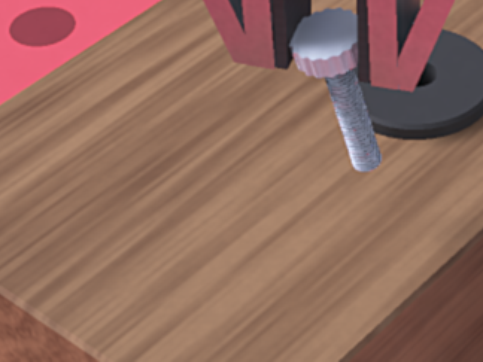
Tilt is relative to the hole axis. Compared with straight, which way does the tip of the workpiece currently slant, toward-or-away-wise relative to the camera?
Away from the camera
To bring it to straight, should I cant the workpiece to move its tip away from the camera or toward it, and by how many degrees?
Tip toward the camera, 3°
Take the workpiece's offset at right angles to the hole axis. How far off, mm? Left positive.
5 mm
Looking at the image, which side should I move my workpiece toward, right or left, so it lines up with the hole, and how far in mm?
Right, 5 mm
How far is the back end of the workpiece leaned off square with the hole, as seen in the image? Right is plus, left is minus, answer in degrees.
-12°
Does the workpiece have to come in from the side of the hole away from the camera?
No
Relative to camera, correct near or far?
Far
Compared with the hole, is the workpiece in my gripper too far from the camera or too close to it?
It's too close to the camera.
